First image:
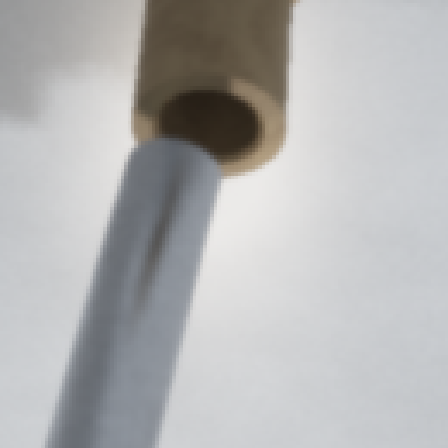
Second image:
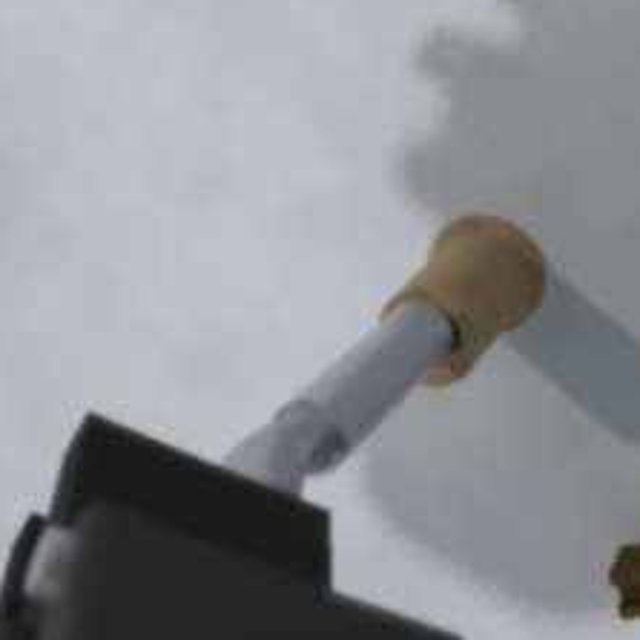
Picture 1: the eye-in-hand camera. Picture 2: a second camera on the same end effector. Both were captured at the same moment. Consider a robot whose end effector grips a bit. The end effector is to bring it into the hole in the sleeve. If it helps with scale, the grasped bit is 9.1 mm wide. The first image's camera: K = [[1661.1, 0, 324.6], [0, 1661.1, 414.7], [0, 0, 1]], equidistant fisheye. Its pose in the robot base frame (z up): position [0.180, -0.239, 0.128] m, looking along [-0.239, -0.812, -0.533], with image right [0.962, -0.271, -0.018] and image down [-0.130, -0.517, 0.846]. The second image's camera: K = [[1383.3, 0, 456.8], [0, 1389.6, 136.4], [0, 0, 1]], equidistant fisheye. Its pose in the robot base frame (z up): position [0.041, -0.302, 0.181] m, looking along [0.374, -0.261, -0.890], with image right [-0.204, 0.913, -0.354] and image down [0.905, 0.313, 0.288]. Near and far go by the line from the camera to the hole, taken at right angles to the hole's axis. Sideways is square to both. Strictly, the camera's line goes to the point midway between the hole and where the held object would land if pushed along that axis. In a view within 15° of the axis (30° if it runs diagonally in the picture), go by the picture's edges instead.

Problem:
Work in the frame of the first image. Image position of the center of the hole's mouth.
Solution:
[208, 128]
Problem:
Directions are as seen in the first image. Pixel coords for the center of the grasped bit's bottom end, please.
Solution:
[175, 164]
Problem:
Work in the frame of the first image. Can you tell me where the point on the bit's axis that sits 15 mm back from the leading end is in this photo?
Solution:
[140, 293]
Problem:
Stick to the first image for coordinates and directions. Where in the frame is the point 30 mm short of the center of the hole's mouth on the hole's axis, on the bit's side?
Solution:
[187, 398]
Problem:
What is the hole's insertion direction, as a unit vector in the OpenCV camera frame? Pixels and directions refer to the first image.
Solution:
[0.02, -0.85, 0.53]
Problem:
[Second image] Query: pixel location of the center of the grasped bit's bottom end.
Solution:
[421, 332]
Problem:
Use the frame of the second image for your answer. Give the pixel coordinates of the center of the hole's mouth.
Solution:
[427, 338]
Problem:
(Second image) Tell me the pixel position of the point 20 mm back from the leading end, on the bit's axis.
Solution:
[367, 383]
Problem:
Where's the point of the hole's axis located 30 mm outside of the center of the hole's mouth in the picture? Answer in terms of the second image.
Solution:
[332, 443]
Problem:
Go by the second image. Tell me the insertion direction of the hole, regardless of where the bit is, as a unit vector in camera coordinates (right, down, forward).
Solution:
[0.35, -0.29, 0.89]
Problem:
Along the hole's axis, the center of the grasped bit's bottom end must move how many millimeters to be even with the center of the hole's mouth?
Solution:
4 mm
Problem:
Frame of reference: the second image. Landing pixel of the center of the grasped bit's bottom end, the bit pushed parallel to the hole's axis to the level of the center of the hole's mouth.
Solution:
[431, 320]
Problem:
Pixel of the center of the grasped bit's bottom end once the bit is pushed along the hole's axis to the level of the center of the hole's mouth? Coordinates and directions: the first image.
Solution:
[178, 133]
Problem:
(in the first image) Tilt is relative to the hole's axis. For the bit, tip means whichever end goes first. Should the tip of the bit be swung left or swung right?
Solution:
It should be swung left.
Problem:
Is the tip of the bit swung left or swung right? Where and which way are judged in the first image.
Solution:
It's swung right.
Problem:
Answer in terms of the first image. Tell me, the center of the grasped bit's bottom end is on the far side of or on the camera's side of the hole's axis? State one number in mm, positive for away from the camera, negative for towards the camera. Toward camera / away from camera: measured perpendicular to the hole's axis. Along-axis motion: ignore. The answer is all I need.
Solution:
1
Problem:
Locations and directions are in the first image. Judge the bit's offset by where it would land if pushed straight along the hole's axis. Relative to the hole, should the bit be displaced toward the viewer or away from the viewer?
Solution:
Toward the viewer
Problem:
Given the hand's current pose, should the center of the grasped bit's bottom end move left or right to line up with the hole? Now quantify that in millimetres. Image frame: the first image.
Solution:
3 mm right
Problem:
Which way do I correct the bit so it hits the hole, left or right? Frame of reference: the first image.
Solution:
right
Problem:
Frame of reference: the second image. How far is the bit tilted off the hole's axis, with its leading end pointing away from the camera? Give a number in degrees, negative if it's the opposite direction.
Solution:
7
